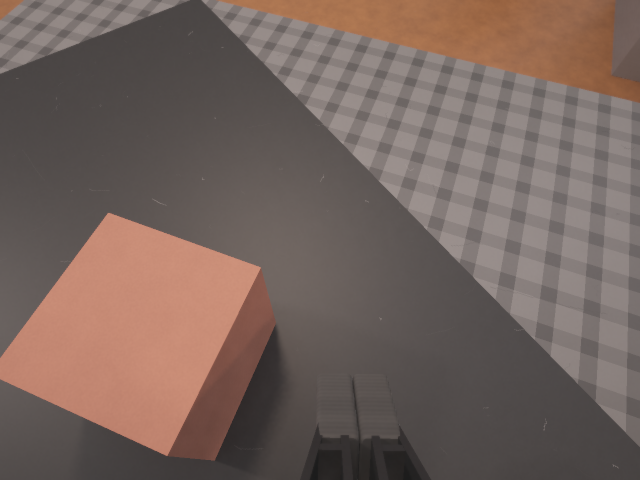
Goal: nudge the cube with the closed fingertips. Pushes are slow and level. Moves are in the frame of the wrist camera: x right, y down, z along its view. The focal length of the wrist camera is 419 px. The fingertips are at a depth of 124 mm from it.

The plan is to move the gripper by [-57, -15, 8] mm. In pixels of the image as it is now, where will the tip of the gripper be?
[169, 337]

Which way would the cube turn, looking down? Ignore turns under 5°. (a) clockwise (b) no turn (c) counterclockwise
b

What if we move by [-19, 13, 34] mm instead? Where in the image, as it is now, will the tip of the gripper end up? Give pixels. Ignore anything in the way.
[294, 396]

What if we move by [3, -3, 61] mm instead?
[348, 336]
